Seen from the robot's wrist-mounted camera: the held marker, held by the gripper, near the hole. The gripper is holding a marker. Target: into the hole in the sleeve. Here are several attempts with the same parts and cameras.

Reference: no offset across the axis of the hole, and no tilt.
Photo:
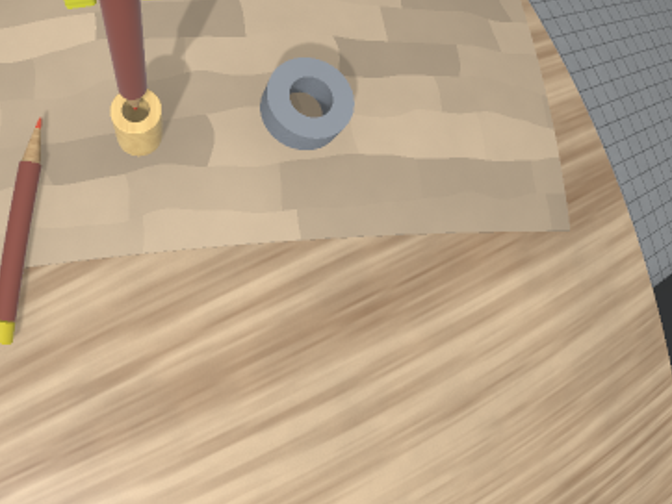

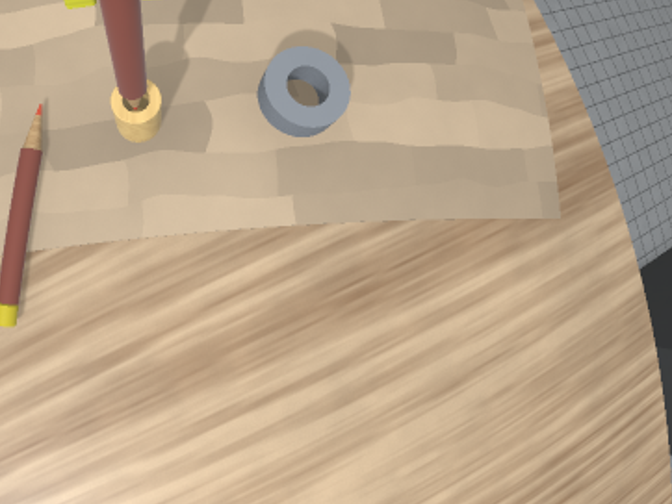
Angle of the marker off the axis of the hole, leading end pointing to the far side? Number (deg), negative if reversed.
-3.9

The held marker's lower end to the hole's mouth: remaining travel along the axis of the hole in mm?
Can't tell exactly at this size: roughly 0 to 18 mm. A closer look would settle it.

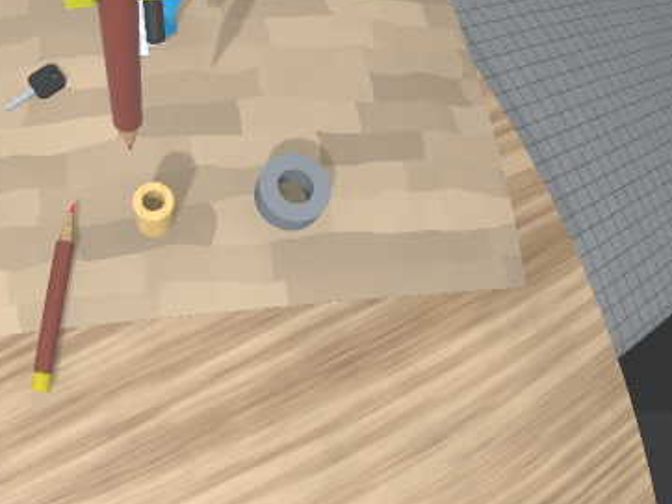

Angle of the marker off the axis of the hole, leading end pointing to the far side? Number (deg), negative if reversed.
-3.4

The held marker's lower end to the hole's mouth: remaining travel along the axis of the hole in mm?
Can't tell exactly at this size: roughly 54 to 86 mm. A closer look would settle it.
